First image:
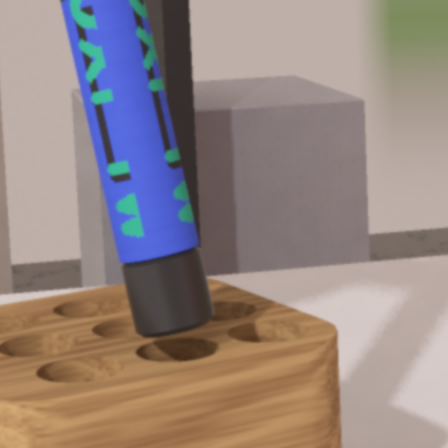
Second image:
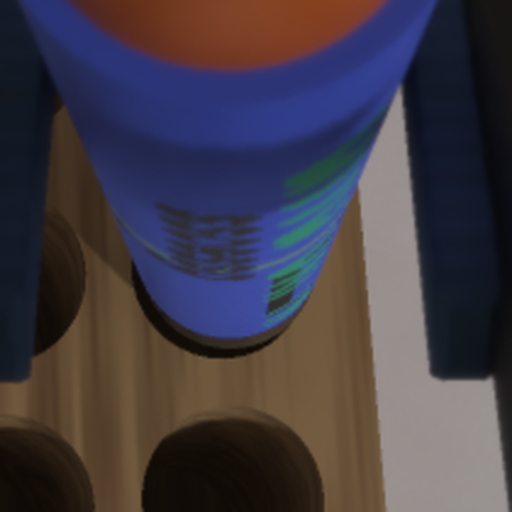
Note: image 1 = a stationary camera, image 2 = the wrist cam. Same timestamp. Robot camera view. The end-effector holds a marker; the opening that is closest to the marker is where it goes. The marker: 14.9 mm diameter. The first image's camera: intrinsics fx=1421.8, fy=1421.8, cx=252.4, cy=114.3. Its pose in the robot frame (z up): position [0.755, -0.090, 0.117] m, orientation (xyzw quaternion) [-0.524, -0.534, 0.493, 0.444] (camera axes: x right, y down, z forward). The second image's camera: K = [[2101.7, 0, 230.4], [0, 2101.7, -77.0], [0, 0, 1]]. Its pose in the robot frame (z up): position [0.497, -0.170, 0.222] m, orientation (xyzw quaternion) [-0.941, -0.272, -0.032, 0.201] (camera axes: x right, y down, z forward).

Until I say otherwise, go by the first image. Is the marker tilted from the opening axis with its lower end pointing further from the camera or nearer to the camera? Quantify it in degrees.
6° nearer
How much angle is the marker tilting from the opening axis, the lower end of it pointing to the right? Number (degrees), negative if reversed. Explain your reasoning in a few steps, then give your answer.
Lower end at (176, 328)
50 mm back along its center line: (115, 60)
If it were straight, that would be at (163, 55)
The difference has a component of 48.0 px to the left
At about 5.57 px/mm, that's 48.0 / 5.57 = 8.6 mm
Its top leans asin(8.6 / 50) = 10° that way, so its lower end points to the right
Final answer: +10
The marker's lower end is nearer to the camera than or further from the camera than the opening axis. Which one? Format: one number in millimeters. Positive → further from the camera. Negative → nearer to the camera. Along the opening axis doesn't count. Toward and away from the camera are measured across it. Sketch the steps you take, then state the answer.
The first image: lower end at (176, 328), opening at (177, 349)
The second image: lower end at (229, 260), opening at (219, 269)
Let g be the gap along the axis, d the offset away from the first image's camera, and s the offset to the right in the first image
s ≈ 0.0 mm
In the first image it looks 3.9 mm out along the axis: 0.96 g + 0.28 d = 3.9
In the second image it looks 0.2 mm across the axis (right is positive): -0.97 d - 0.24 s = 0.2
Solving: g = 4.1 mm, d = -0.2 mm
Final answer: -0.2
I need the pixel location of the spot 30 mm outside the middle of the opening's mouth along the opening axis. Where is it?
(169, 188)
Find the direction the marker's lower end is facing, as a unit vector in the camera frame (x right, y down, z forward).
[0.22, 0.98, 0.02]
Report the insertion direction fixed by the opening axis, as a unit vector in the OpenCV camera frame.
[0.04, 0.99, 0.12]
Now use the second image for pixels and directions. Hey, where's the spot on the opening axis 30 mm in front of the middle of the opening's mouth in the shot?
(286, 183)
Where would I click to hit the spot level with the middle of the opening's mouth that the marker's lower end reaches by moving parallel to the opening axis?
(221, 270)
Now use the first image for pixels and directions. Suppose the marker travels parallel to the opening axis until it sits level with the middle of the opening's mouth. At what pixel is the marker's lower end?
(177, 350)
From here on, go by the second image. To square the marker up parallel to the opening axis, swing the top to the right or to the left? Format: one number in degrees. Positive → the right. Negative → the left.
+10
